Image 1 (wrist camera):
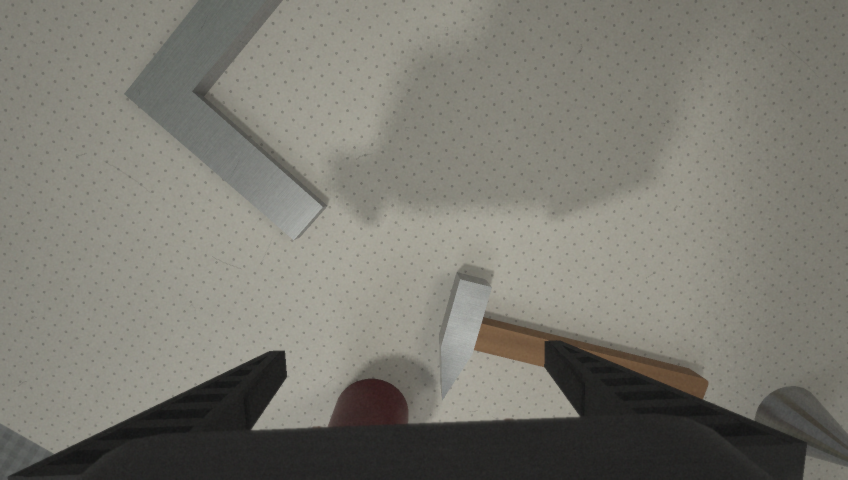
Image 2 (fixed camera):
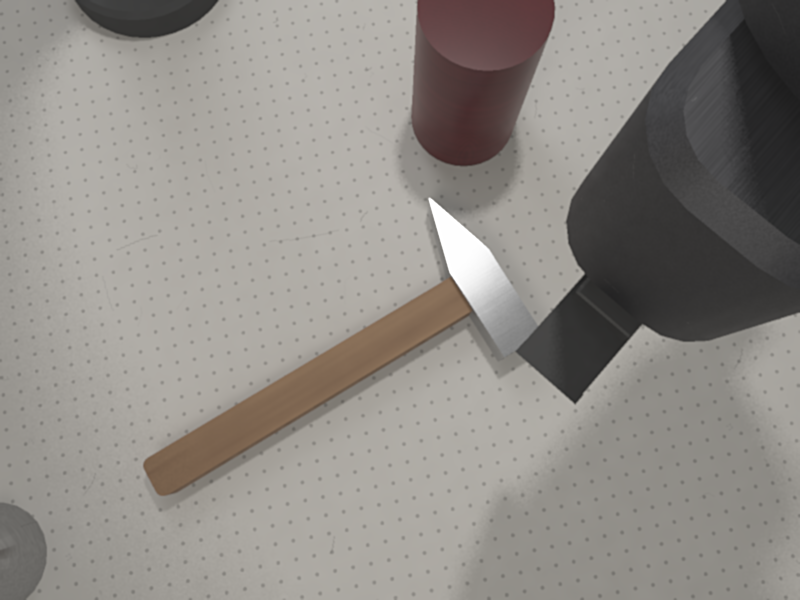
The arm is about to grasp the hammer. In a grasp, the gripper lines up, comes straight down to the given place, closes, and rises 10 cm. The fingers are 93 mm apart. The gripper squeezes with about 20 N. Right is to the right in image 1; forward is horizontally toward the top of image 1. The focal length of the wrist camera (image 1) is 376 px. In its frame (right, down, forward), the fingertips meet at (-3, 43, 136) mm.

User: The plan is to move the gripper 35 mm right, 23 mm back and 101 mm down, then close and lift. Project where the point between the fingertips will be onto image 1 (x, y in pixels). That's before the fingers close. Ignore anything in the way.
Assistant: (471, 321)

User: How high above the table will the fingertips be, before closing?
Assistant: 27 mm

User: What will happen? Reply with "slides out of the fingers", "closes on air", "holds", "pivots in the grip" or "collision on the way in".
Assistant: closes on air
